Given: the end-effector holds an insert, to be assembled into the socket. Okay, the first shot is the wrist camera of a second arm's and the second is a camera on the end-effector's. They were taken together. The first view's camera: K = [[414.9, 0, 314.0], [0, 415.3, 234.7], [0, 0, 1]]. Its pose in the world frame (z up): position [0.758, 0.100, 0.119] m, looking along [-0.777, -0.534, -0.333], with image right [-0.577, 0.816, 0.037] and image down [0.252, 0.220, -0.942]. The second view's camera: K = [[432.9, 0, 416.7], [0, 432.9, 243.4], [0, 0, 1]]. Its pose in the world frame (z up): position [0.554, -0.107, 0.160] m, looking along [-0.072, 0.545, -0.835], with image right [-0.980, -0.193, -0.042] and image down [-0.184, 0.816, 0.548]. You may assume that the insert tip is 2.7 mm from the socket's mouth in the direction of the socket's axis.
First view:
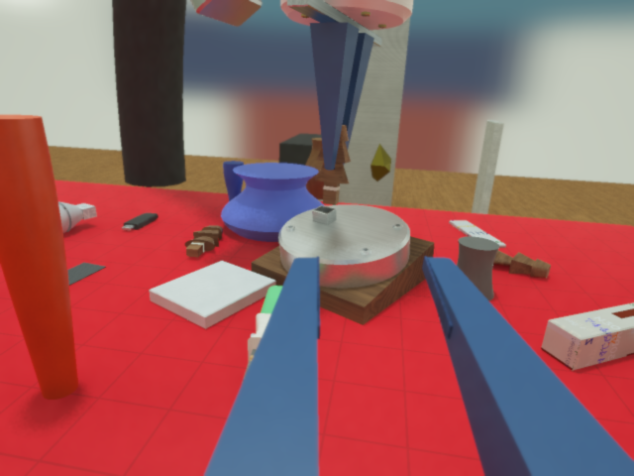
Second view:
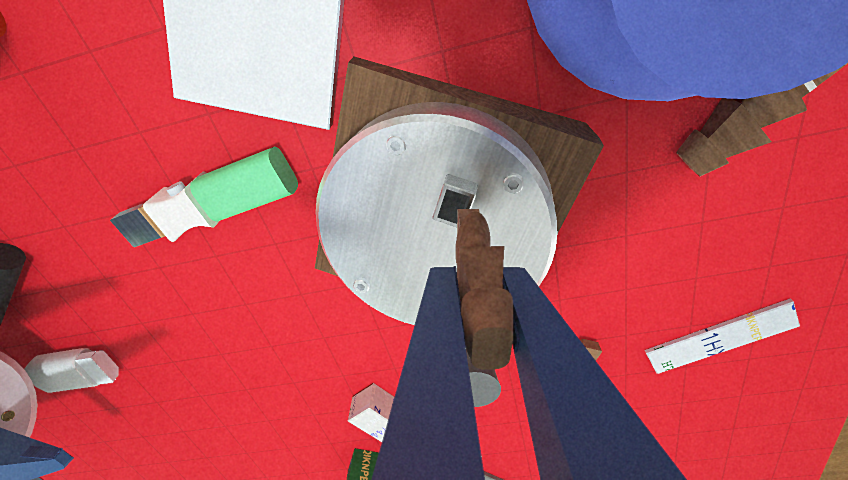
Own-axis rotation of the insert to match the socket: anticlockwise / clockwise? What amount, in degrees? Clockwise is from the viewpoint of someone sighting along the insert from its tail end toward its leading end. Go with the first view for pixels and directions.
Clockwise, 16°
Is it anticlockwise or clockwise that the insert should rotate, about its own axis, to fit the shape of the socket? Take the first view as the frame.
Clockwise
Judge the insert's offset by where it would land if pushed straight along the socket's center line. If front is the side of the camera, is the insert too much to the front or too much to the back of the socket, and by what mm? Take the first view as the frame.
Too much to the back, 3.2 mm.
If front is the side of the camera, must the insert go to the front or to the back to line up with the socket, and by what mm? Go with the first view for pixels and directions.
To the front, 3.2 mm.
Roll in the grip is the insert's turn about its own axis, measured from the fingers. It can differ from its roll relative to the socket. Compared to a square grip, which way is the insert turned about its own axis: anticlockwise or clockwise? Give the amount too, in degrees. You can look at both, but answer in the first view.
Anticlockwise, 1°
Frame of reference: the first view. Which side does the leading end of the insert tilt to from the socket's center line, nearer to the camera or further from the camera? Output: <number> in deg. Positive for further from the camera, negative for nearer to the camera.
-9
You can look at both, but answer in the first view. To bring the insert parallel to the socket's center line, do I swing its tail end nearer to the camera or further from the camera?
Nearer
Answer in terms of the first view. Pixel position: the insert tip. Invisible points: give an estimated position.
(330, 203)
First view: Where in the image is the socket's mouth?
(324, 209)
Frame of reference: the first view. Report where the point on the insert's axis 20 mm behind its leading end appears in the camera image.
(332, 173)
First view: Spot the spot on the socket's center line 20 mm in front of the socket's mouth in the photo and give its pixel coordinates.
(322, 180)
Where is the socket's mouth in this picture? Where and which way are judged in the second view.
(453, 207)
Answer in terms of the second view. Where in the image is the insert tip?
(467, 221)
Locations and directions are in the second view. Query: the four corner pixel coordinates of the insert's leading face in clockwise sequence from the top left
(458, 209), (478, 208), (476, 233), (457, 233)
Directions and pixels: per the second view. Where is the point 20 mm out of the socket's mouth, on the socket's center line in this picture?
(444, 239)
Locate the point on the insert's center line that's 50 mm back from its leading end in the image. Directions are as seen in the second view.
(491, 345)
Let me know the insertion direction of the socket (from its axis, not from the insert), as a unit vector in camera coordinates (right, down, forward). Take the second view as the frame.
[0.19, -0.50, 0.84]
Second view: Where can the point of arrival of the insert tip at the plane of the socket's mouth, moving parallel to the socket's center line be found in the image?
(468, 217)
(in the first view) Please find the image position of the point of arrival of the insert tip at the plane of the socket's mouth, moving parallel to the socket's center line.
(330, 207)
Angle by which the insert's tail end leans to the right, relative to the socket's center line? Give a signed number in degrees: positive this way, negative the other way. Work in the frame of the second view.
11
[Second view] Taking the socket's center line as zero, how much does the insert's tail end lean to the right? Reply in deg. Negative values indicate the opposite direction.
11
